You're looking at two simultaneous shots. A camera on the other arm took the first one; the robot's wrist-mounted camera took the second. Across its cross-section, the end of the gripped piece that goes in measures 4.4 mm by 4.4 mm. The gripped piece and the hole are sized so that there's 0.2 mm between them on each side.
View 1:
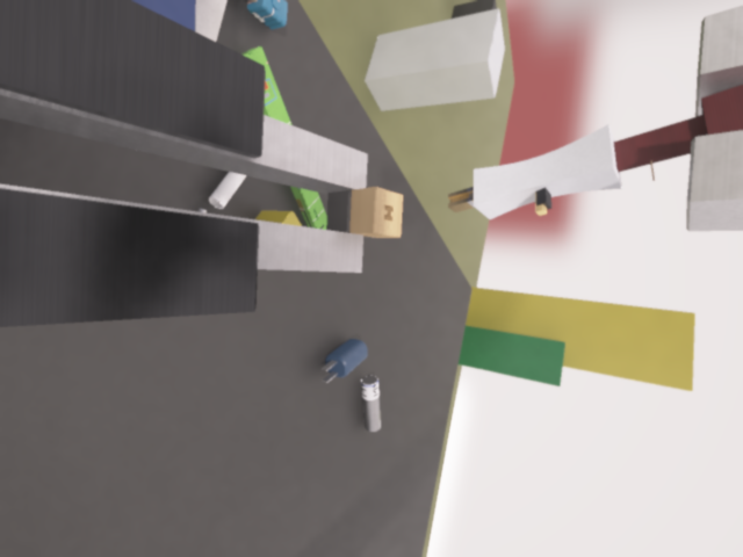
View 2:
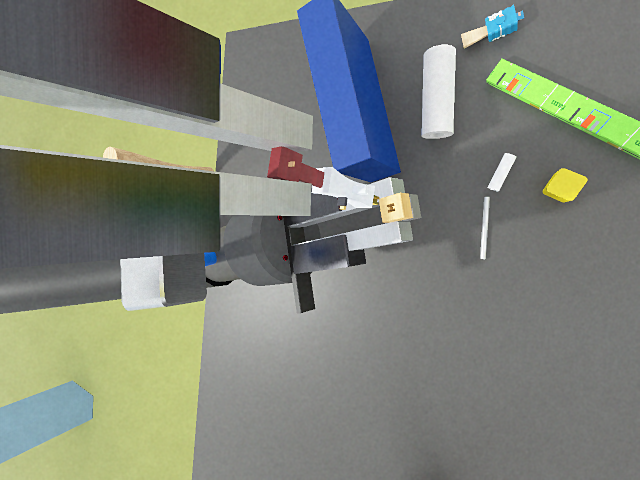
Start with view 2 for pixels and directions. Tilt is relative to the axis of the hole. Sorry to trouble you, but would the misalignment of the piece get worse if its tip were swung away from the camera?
No
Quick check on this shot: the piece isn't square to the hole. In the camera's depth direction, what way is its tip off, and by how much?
Toward the camera, 3°
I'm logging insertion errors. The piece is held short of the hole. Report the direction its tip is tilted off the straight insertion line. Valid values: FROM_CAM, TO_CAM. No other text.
TO_CAM
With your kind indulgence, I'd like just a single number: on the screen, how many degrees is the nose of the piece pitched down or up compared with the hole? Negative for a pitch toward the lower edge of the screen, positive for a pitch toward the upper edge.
-10°
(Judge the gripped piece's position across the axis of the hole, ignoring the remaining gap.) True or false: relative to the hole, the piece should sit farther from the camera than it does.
True
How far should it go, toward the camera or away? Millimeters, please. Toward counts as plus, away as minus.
-2.6 mm
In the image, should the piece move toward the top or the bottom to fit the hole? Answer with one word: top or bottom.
bottom
